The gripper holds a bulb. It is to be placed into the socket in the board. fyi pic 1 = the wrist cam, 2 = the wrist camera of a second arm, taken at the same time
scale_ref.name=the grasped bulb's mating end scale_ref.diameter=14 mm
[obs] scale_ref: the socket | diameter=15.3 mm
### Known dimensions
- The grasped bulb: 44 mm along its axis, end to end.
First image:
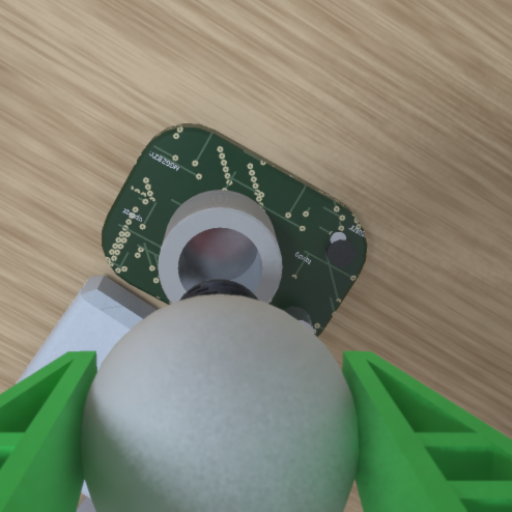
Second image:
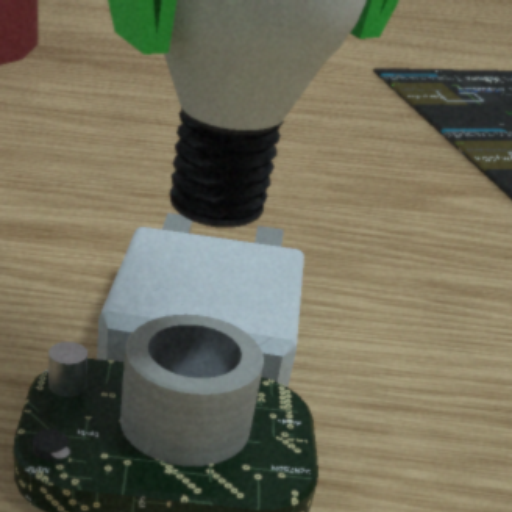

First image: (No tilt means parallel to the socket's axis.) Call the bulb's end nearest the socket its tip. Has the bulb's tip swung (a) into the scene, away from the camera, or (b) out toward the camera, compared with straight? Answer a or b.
a
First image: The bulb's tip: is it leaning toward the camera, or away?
away
